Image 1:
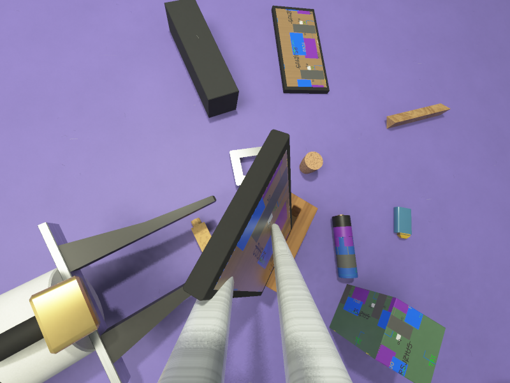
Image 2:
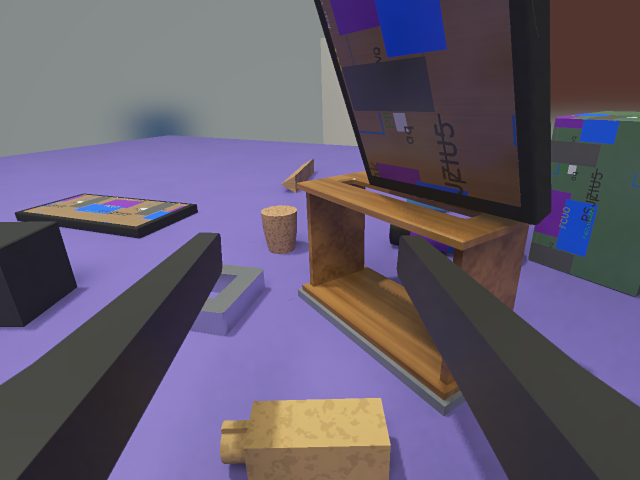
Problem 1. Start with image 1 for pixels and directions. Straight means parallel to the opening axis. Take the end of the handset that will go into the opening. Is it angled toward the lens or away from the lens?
Away from the lens
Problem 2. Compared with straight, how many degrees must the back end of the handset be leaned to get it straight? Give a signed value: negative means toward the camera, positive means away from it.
+19°
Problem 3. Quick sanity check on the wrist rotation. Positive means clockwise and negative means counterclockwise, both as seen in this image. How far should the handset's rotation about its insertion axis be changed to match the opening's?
2°
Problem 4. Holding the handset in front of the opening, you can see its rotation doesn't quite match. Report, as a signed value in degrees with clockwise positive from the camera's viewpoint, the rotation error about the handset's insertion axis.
-2 degrees
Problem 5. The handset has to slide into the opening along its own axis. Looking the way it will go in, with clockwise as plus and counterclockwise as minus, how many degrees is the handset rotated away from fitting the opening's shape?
-2°
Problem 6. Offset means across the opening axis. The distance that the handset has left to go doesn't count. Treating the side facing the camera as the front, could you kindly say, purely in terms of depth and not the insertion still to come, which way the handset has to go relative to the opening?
Toward the back
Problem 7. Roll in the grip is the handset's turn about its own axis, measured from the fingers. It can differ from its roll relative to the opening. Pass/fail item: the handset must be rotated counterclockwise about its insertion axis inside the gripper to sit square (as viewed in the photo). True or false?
True
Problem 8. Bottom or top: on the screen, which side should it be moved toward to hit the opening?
top
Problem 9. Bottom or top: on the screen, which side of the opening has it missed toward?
bottom
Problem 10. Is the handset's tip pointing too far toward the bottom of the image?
Yes
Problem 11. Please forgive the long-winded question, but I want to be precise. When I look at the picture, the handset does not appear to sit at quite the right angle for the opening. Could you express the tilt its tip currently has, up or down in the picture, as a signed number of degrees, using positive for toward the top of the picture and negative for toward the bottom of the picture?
-10°
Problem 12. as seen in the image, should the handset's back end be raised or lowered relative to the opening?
it should be lowered.
